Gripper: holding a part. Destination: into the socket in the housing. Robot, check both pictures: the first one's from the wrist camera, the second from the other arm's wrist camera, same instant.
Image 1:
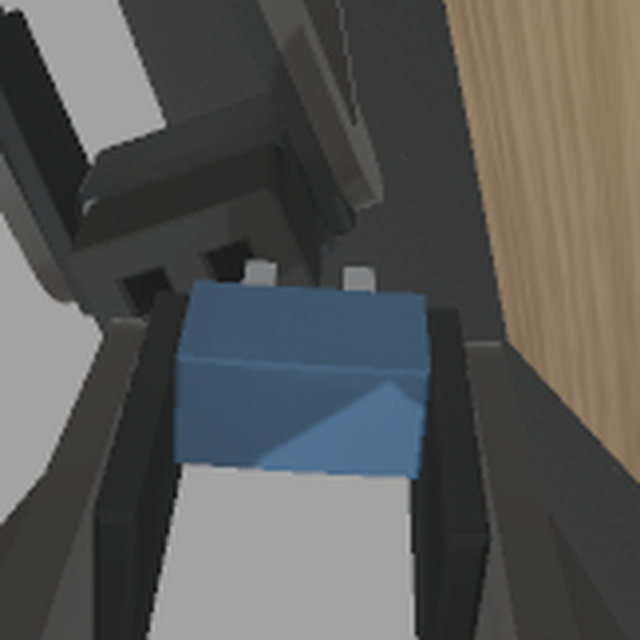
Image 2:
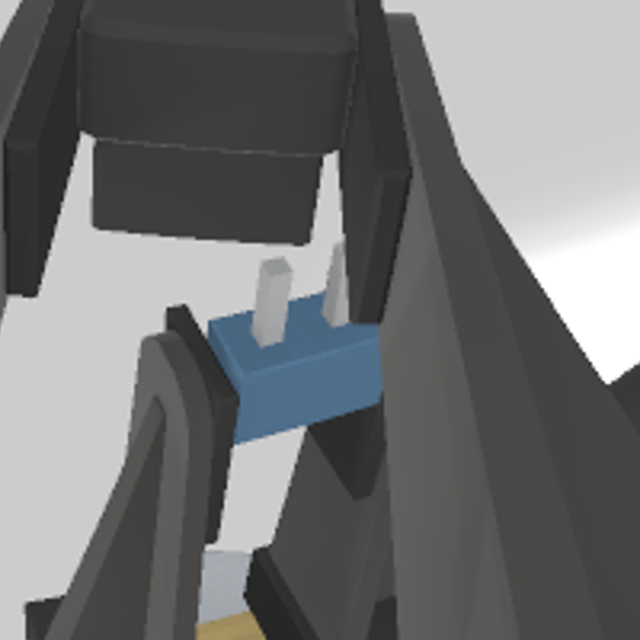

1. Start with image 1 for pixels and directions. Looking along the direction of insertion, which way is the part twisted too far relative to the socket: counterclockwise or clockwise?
clockwise
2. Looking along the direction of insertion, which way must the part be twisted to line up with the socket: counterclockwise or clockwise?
counterclockwise
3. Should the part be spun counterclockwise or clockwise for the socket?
Counterclockwise
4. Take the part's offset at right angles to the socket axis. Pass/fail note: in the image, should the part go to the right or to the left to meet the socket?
To the left
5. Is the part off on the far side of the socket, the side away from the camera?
No
